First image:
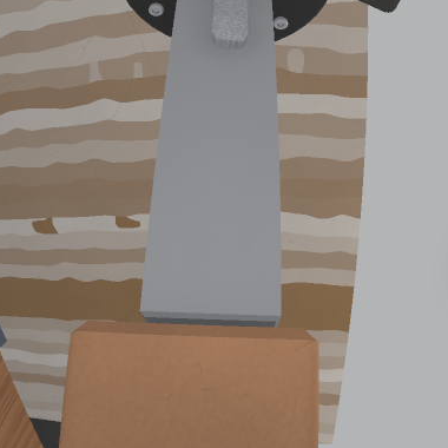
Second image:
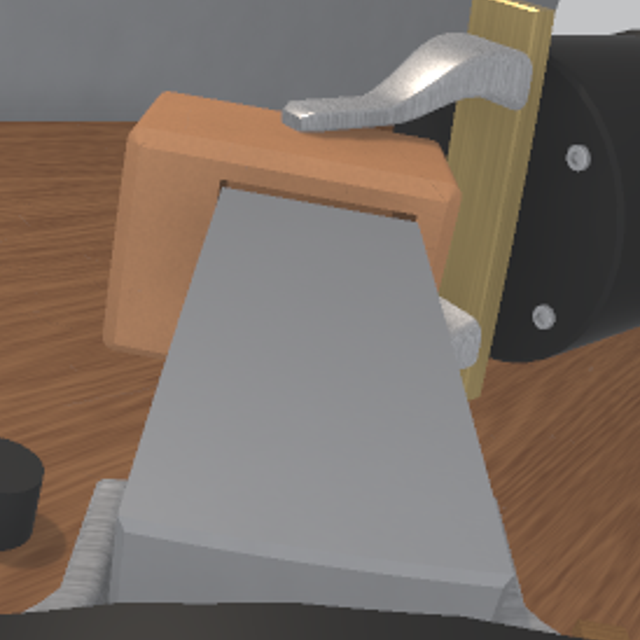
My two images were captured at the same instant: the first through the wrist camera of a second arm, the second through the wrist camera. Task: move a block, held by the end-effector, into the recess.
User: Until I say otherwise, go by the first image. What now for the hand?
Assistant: It's lined up and straight, so guide it straight in.

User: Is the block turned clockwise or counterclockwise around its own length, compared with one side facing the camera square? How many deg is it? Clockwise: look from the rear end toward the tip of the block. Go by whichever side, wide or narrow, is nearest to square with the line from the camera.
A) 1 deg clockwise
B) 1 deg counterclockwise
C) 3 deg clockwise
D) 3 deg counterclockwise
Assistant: C

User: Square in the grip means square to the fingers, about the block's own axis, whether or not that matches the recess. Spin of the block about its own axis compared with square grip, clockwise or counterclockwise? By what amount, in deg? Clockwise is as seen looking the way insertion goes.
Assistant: 8 deg clockwise
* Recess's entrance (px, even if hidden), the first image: x=211, y=352
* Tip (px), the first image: x=212, y=339
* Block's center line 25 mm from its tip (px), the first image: x=218, y=224
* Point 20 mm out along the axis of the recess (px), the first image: x=215, y=256
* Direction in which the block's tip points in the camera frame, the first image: [-0.05, 0.94, -0.32]
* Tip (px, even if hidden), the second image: x=306, y=274
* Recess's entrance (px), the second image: x=305, y=269
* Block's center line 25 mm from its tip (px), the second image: x=303, y=345
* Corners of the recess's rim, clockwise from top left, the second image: x=220, y=179, x=417, y=215, x=384, y=354, x=197, y=321
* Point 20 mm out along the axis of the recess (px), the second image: x=302, y=323
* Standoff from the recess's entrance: 2 mm
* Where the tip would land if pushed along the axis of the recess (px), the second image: x=306, y=268
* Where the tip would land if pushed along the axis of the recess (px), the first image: x=212, y=352
